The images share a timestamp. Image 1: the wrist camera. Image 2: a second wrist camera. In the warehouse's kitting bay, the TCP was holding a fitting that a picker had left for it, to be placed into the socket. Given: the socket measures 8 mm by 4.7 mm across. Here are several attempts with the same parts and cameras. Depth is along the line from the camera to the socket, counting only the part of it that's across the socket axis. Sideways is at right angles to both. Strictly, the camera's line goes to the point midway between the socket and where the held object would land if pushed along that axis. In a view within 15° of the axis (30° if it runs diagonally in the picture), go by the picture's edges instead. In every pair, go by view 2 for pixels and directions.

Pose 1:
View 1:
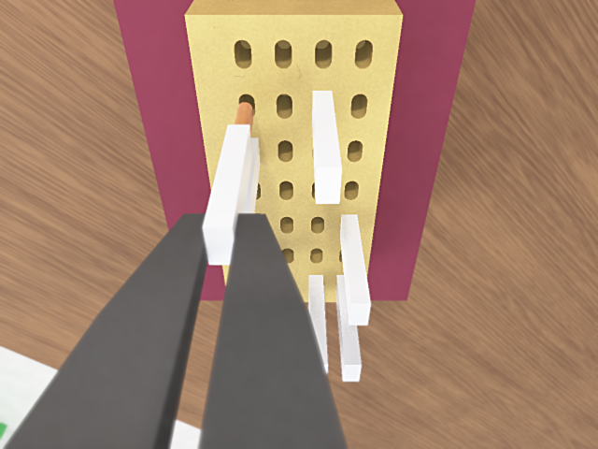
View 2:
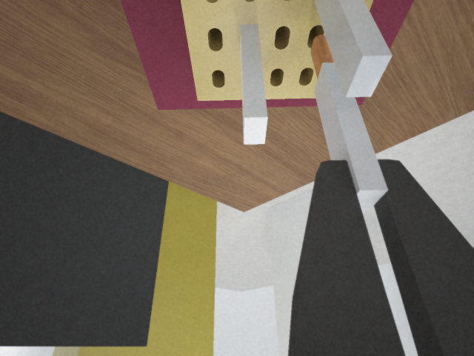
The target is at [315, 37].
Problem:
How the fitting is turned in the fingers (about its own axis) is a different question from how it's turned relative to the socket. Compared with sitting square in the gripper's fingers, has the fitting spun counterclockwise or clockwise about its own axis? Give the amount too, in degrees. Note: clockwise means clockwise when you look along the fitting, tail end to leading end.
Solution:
0 degrees
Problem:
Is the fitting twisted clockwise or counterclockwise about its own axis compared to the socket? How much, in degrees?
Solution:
0 degrees
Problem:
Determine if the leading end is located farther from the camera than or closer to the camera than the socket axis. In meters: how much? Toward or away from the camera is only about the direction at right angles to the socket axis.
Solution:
0.0000 m
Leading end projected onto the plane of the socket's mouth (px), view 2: [315, 37]

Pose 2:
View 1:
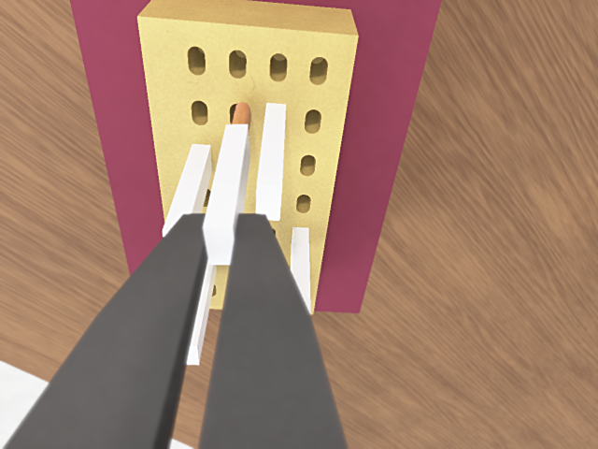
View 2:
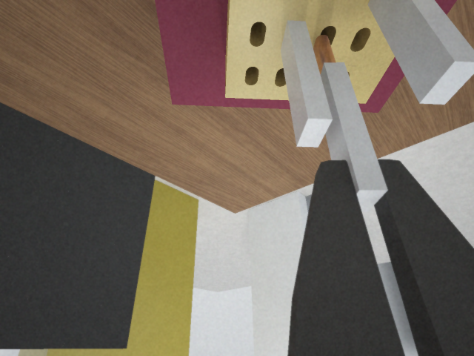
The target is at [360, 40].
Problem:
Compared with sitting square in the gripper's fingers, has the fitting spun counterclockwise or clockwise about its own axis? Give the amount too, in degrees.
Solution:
0 degrees
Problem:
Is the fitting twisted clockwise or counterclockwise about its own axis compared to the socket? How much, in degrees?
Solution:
5 degrees counterclockwise
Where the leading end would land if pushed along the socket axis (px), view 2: [319, 43]

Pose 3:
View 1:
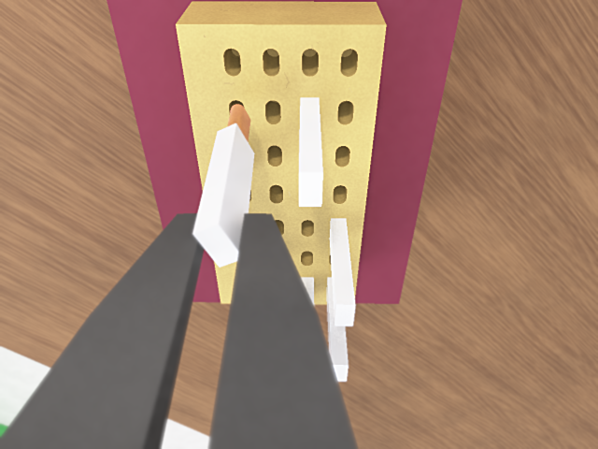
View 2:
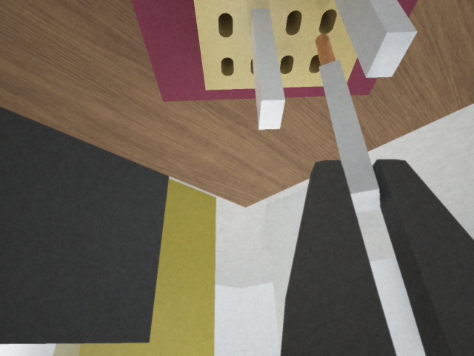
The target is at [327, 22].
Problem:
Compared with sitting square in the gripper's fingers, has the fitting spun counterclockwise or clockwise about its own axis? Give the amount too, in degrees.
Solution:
24 degrees counterclockwise
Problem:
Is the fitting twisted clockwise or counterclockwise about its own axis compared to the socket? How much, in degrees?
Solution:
24 degrees counterclockwise
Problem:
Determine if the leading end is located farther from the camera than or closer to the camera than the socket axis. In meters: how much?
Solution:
0.0012 m farther
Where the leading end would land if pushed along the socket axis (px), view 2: [318, 30]

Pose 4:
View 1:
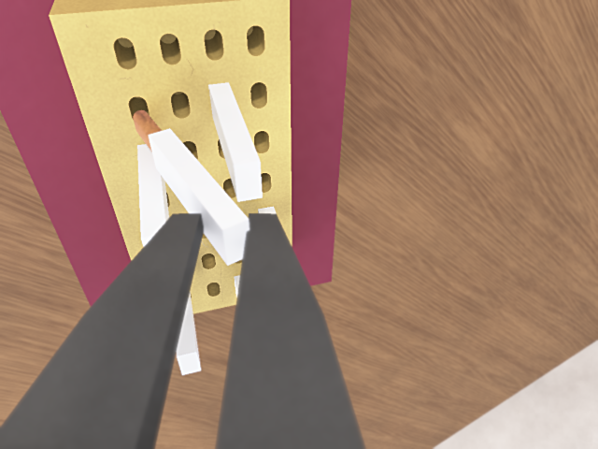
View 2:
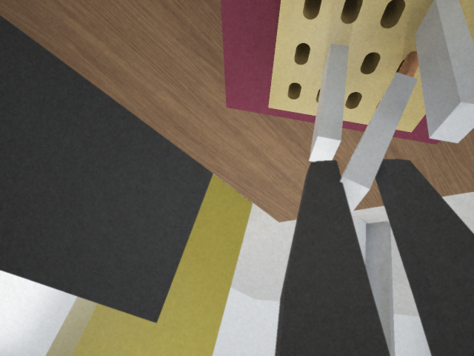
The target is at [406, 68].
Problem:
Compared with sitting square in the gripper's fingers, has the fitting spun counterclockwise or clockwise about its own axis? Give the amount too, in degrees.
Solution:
1 degree clockwise
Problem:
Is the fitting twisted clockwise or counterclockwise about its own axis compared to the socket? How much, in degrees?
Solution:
0 degrees
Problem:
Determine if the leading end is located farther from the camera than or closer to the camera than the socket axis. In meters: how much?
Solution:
0.0026 m closer
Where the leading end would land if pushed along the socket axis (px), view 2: [411, 60]

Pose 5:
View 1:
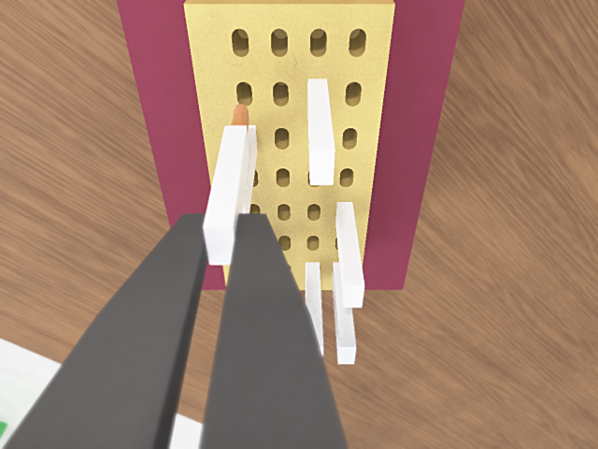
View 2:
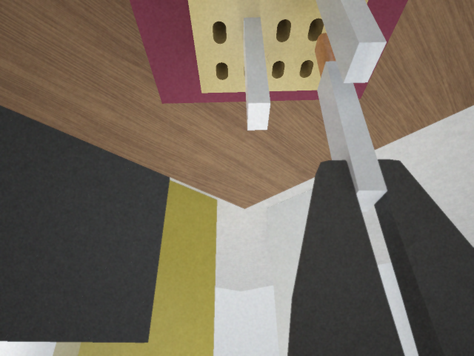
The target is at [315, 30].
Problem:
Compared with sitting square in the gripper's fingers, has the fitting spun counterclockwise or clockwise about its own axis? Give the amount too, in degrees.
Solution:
0 degrees
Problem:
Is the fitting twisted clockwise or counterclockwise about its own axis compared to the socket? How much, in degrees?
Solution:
0 degrees
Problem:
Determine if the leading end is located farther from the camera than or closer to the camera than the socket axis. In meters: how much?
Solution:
0.0015 m closer
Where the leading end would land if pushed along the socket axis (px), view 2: [316, 25]

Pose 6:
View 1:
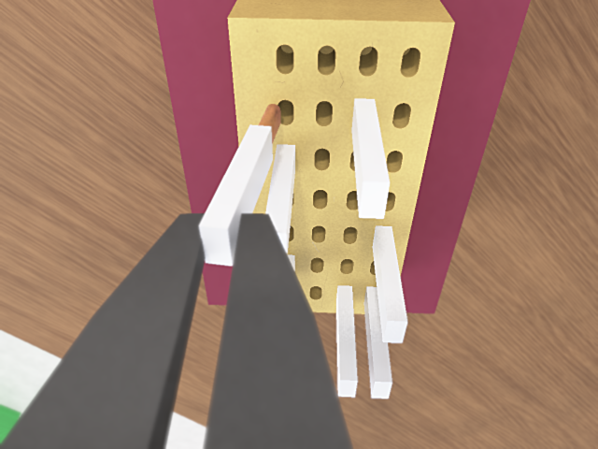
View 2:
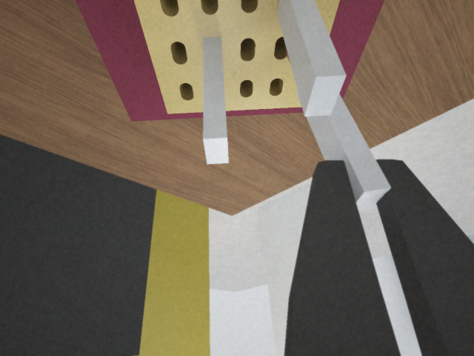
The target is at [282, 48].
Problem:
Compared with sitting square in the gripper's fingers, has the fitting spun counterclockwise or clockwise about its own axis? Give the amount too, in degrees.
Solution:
0 degrees
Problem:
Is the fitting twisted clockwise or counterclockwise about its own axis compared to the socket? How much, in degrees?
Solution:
0 degrees
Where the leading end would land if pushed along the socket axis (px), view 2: [292, 46]
